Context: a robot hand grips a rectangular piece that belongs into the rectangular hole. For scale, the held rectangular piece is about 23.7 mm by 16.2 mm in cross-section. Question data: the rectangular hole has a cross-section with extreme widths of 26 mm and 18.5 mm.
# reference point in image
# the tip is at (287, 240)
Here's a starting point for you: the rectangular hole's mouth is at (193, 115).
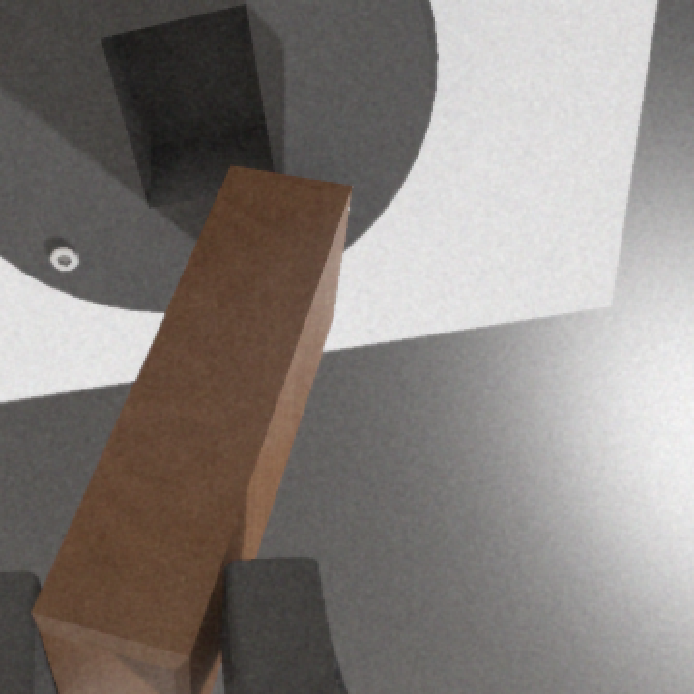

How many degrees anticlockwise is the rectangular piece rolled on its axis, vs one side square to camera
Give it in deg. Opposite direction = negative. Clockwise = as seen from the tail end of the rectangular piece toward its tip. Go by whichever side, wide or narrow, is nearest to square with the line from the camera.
13
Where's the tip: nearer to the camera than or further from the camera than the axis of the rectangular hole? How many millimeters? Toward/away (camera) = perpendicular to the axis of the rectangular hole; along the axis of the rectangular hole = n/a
Further, 16.3 mm
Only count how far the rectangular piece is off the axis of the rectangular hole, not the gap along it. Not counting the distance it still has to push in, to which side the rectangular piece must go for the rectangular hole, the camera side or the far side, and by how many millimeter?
To the camera side, 16.3 mm.
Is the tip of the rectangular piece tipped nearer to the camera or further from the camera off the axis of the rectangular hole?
Nearer
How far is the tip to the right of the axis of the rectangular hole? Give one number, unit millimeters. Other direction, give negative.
12.0
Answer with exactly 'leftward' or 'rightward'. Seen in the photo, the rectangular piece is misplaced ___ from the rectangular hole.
rightward
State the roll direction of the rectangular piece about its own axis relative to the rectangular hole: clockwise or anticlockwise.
Clockwise
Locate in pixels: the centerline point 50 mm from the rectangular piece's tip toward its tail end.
(178, 525)
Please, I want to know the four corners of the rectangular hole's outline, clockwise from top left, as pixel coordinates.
(100, 38), (246, 3), (276, 183), (149, 208)
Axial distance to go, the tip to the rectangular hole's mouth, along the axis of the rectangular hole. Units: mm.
6.8 mm
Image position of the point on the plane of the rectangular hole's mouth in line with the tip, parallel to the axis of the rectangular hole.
(284, 210)
